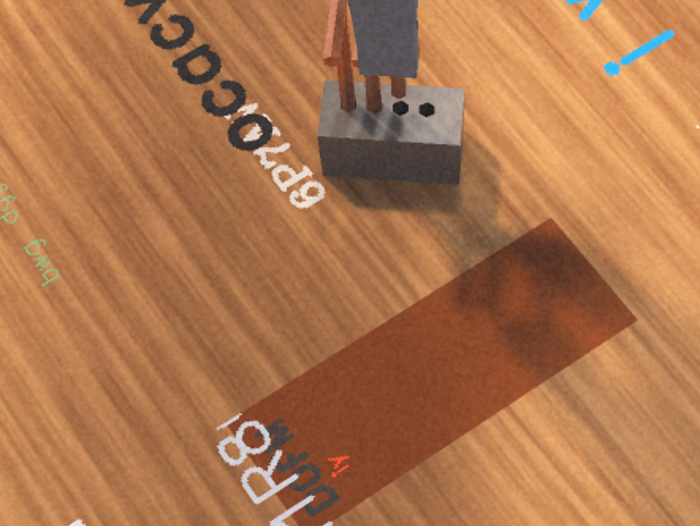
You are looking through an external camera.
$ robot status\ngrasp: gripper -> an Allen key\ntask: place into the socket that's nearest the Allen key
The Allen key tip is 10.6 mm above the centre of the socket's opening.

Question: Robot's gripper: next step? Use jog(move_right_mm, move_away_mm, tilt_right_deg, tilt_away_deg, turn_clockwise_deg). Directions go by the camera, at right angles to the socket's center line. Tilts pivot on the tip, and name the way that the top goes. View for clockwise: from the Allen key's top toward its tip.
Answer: jog(0.4, -0.1, 0, 0, 0)
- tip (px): [399, 92]
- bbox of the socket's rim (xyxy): [392, 100, 408, 115]
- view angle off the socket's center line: 34.1°
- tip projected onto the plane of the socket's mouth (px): [399, 108]
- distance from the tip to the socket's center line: 0.4 mm
